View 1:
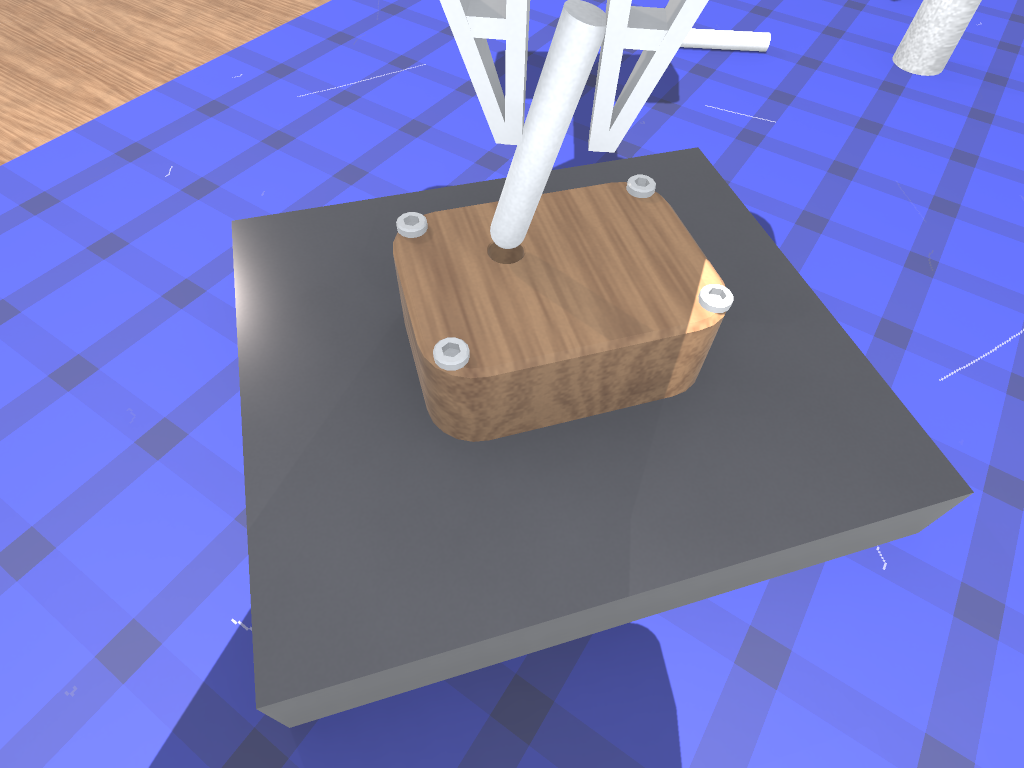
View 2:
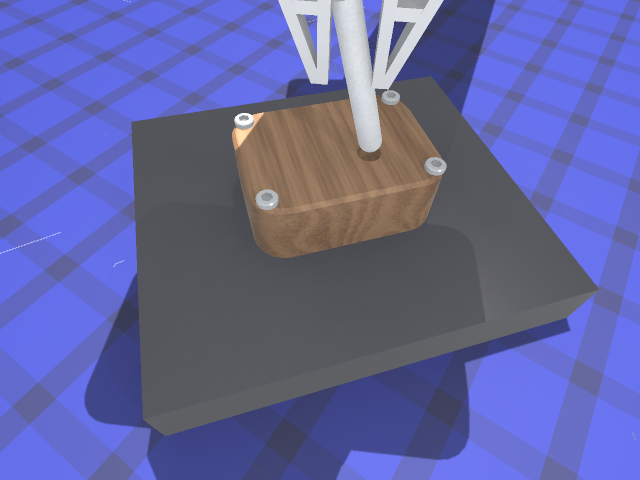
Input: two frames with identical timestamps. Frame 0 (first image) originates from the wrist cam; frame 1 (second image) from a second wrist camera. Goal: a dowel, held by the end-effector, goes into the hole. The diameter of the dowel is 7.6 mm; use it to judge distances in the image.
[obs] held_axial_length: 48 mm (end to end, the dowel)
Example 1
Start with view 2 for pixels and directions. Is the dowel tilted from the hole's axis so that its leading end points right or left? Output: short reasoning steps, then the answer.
Leading end at (371, 149)
30 mm back along its center line: (357, 65)
If it were straight, that would be at (385, 63)
The difference has a component of 27.7 px left
At about 3.69 px/mm, that's 27.7 / 3.69 = 7.5 mm
Its upper end leans asin(7.5 / 30) = 14° that way, so its leading end points right
Final answer: right
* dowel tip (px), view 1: (503, 243)
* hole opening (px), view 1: (506, 250)
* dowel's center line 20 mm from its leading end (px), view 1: (531, 166)
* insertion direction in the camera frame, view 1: [-0.03, 0.59, 0.81]
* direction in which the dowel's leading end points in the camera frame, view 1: [-0.28, 0.56, 0.78]
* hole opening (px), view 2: (369, 152)
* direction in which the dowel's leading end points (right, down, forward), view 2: [0.23, 0.59, 0.78]
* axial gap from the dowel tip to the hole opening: 1.7 mm
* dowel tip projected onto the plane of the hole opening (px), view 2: (370, 153)
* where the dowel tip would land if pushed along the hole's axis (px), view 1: (503, 249)
